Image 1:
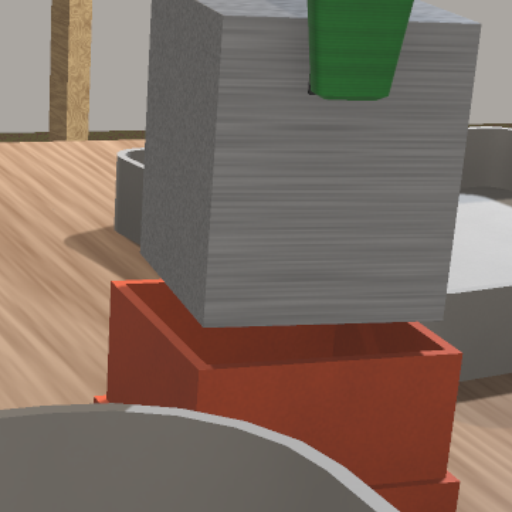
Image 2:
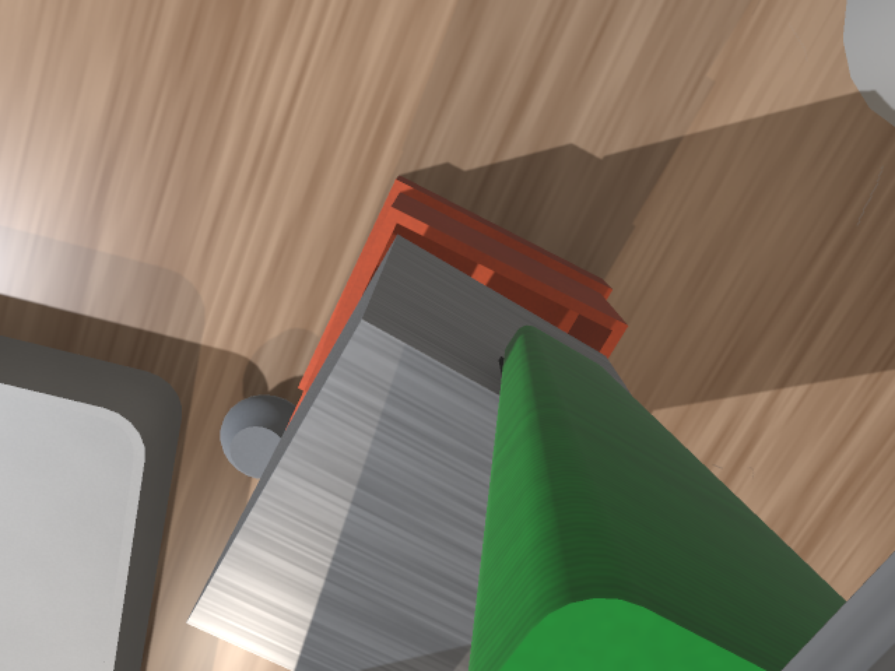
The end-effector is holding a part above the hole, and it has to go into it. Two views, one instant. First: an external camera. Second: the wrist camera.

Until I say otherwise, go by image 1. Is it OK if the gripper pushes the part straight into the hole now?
No. Roll the part 4° counterclockwise, as seen from its back end. Move the part 2.1 mm towards the camera. Then guide it straight in.
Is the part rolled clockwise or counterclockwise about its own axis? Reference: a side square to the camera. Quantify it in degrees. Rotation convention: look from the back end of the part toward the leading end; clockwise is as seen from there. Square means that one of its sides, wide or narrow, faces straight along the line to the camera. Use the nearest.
counterclockwise, 20°
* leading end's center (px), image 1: (285, 285)
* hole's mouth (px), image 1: (279, 315)
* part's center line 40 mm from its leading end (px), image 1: (303, 67)
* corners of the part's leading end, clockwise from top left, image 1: (139, 253), (353, 250), (442, 320), (203, 328)
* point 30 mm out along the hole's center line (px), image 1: (293, 155)
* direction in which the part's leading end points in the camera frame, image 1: [-0.07, 0.90, 0.42]
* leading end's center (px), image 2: (442, 394)
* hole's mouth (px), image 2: (452, 379)
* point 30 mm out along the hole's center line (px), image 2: (453, 452)
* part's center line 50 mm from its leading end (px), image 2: (439, 560)
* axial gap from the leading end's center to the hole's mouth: 5.2 mm
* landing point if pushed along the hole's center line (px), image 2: (442, 384)
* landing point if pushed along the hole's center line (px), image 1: (282, 312)
